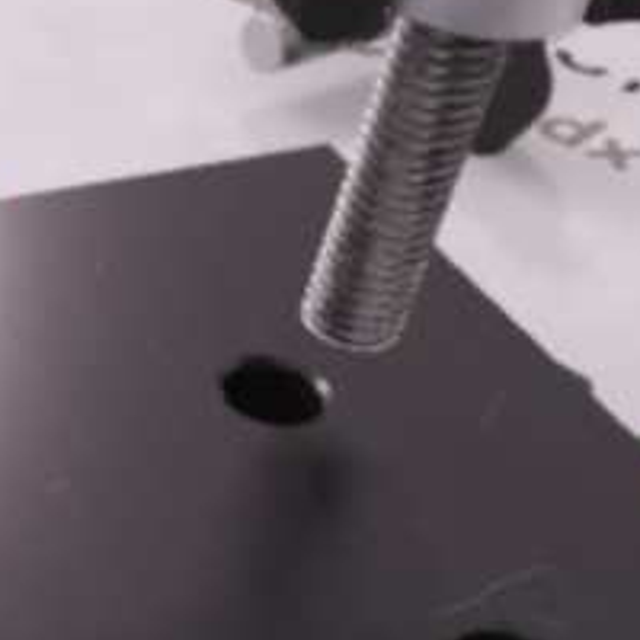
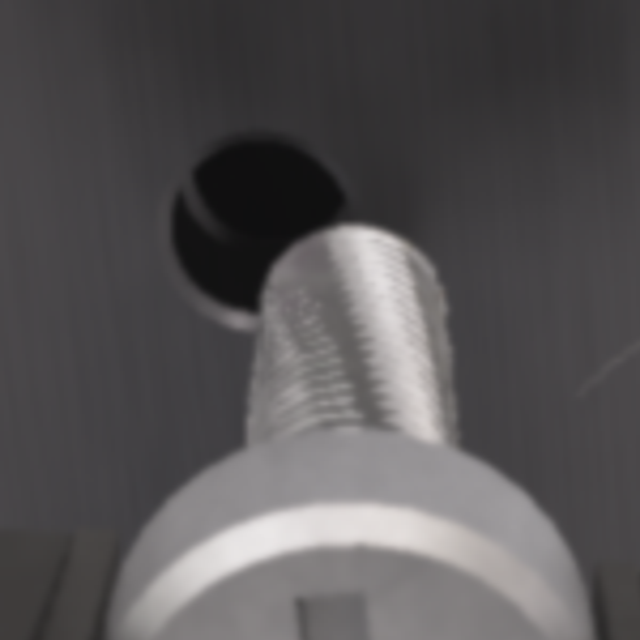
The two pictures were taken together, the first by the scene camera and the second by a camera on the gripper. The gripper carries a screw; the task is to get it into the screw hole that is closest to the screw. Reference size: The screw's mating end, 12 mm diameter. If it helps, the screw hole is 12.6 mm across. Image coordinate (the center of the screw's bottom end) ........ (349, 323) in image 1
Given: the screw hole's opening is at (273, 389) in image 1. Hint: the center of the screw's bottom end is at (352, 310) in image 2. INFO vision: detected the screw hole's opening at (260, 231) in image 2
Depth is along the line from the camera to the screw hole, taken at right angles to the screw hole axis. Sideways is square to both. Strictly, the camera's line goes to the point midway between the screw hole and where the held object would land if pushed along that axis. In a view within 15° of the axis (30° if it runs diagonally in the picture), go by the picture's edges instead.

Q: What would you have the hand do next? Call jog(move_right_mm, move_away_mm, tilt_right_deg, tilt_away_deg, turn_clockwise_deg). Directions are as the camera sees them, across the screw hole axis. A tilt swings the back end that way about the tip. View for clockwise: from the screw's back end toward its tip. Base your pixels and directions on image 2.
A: jog(-6.7, -1.2, -1, -2, 0)
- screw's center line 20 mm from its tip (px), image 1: (397, 188)
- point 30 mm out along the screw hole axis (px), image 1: (328, 188)
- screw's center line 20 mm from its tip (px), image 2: (351, 433)
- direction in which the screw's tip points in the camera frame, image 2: [-0.02, -0.31, 0.95]
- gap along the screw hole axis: 11.0 mm
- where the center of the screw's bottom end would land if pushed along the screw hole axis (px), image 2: (355, 260)
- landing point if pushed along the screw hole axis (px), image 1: (328, 393)
